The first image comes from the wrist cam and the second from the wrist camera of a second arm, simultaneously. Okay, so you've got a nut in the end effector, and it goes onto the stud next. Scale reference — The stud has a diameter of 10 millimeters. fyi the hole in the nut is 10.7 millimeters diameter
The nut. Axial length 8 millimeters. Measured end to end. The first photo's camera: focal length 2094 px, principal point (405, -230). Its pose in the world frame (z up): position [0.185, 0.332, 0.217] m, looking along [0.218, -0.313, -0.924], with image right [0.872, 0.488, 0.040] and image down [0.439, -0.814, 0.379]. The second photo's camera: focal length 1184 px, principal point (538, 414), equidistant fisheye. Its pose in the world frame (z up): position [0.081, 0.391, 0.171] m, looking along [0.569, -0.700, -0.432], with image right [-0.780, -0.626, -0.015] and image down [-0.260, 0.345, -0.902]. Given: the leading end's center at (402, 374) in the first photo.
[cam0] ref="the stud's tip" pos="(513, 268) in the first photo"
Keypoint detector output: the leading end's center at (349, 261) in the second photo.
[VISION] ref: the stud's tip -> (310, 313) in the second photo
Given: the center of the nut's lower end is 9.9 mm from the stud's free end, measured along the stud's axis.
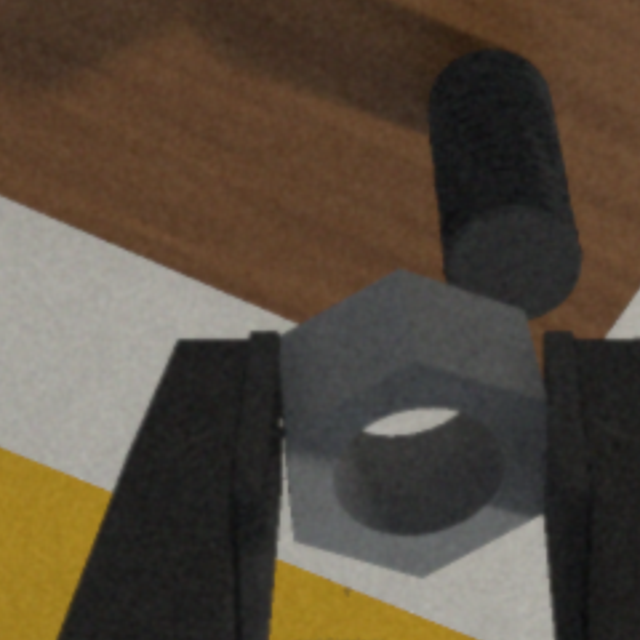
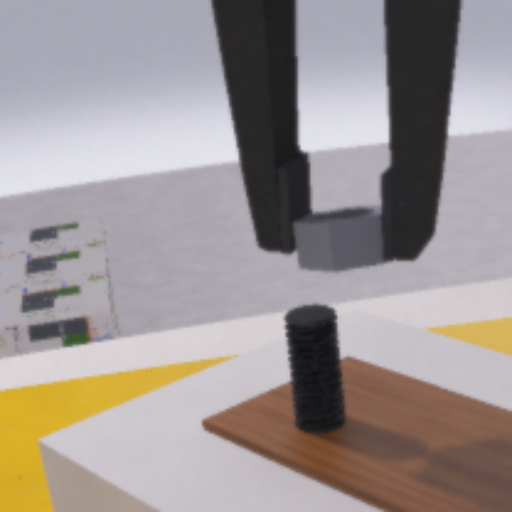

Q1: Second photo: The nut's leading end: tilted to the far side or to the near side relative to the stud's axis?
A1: near side
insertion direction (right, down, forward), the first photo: [-0.04, -0.38, 0.92]
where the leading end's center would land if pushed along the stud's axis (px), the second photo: (353, 312)
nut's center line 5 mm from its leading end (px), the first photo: (412, 431)

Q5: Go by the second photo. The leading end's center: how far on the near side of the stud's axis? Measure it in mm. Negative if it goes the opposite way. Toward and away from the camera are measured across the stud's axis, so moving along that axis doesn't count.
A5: 1.9

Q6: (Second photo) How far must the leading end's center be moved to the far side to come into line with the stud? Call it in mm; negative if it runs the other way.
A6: 1.9

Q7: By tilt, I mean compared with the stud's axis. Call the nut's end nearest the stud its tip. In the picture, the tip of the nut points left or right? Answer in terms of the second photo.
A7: right

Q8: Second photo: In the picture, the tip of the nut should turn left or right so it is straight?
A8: left
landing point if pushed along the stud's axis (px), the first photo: (396, 283)
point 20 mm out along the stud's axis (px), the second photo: (300, 207)

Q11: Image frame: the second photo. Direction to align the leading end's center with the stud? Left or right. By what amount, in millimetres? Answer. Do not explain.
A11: left, 7.9 mm

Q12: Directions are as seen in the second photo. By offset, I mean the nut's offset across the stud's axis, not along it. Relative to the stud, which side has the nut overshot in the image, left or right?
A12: Right
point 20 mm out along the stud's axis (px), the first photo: (542, 465)
